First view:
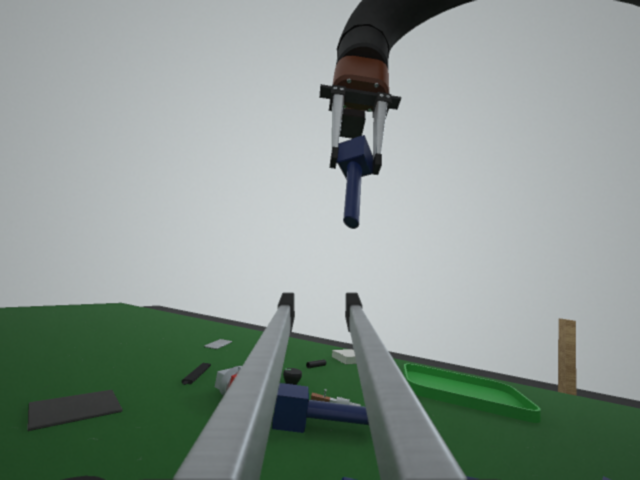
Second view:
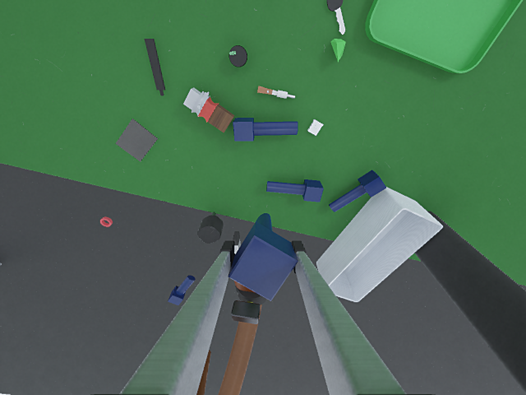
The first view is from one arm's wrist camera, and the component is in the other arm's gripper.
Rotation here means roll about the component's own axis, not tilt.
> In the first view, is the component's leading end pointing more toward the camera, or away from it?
toward
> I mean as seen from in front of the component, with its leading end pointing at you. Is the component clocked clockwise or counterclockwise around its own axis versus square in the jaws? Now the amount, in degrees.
counterclockwise, 32 degrees
